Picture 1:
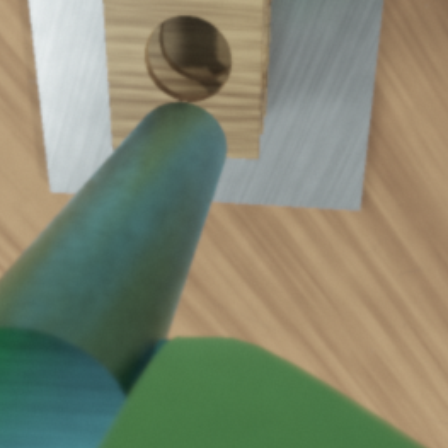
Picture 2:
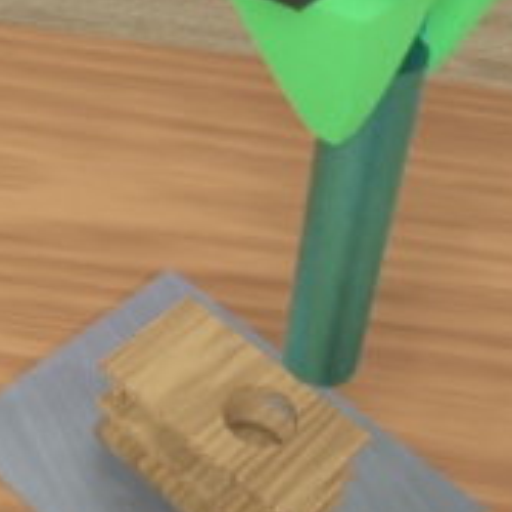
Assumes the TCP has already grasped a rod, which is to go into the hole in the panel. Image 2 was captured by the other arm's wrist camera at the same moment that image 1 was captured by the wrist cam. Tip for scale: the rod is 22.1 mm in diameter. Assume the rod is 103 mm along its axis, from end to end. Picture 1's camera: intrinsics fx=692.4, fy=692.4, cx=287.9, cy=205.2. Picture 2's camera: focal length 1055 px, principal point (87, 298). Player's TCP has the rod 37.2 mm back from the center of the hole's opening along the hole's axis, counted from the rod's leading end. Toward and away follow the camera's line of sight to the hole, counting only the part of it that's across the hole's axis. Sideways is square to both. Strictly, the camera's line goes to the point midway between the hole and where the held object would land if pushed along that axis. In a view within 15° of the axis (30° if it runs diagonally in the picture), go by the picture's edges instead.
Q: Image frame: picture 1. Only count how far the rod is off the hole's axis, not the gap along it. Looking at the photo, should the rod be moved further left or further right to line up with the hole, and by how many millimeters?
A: Further left, 9 mm
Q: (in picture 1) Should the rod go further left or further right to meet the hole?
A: left
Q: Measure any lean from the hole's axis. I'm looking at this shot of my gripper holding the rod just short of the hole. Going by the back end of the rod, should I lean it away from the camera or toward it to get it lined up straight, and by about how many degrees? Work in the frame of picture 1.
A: Away from the camera, 6°
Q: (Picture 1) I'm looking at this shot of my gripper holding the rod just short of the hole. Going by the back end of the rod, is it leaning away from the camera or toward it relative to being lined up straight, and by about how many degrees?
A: Toward the camera, 6°
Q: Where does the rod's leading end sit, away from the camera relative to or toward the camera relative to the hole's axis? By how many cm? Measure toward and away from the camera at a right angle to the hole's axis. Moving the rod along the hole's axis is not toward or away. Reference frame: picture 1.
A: 0.8 cm away
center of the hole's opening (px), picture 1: (188, 59)
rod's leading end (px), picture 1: (181, 147)
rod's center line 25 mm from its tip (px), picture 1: (162, 180)
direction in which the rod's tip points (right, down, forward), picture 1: [0.01, -0.35, 0.94]
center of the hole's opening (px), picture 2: (259, 414)
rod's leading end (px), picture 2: (319, 358)
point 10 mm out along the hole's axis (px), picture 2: (265, 396)
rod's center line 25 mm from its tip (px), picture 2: (331, 297)
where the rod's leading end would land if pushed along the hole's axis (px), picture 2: (294, 429)
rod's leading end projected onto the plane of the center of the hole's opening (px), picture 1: (202, 99)
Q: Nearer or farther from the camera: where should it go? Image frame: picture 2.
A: farther
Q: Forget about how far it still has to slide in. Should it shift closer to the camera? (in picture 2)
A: No
